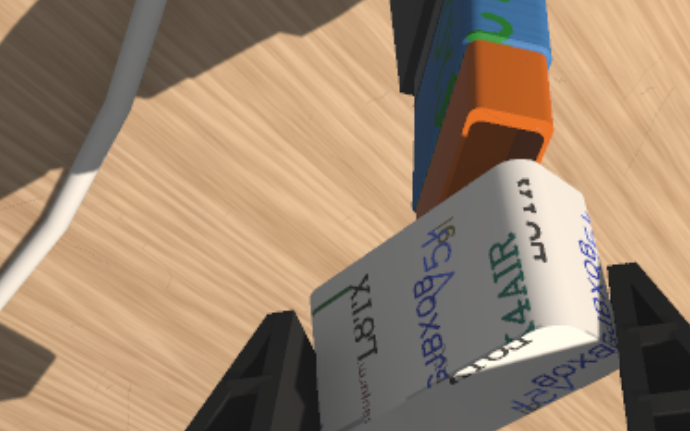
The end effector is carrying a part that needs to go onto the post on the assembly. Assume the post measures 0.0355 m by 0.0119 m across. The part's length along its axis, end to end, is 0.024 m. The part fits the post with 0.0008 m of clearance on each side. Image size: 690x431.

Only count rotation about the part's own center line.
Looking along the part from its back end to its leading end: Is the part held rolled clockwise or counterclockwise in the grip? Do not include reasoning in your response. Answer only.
Counterclockwise

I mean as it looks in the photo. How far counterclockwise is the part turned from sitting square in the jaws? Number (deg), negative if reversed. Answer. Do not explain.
31
